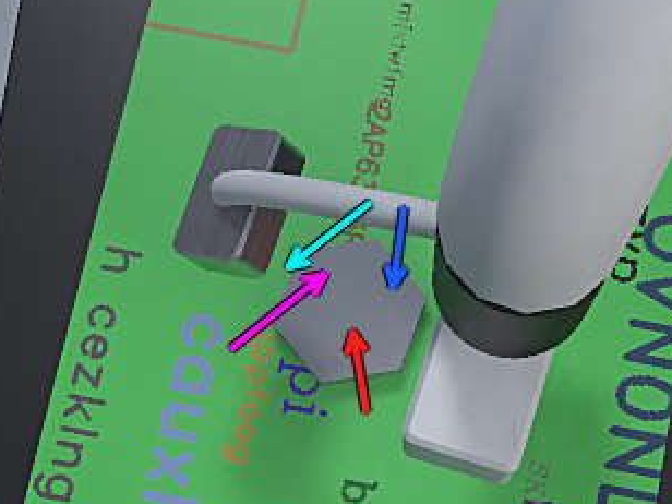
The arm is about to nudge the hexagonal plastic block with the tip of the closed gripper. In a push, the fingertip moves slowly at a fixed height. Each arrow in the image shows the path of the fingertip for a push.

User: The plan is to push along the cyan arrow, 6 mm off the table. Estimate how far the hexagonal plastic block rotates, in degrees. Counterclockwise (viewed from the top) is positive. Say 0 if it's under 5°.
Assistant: 17
